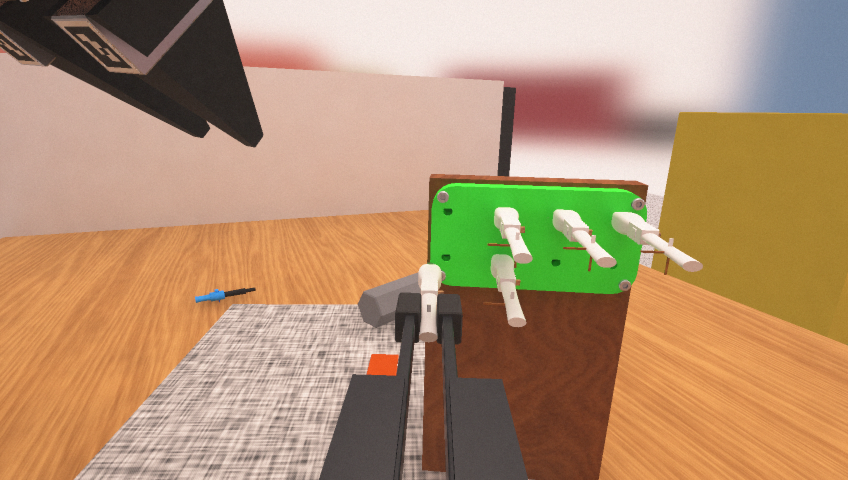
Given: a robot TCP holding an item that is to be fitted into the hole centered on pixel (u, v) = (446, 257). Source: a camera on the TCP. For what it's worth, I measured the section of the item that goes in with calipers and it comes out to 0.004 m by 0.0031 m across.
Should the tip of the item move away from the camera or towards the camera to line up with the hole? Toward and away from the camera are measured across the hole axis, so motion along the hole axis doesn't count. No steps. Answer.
towards
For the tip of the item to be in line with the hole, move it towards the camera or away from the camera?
towards
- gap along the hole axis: 1.3 mm
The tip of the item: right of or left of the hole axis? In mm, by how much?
left, 7.4 mm
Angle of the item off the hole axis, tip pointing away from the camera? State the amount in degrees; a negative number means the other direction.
1
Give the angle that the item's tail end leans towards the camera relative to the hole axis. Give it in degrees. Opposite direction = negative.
1
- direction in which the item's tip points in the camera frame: [0.02, -0.27, 0.96]
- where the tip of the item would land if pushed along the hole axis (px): (430, 263)
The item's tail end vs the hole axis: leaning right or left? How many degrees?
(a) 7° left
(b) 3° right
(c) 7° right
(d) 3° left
b
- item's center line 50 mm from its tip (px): (429, 305)
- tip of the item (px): (430, 264)
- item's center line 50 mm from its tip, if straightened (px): (421, 306)
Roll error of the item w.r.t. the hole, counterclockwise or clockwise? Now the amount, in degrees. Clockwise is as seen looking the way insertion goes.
Can't tell exactly from this view: probably between 4° clockwise and 28° counterclockwise. I'd look again from closer, or from another side.
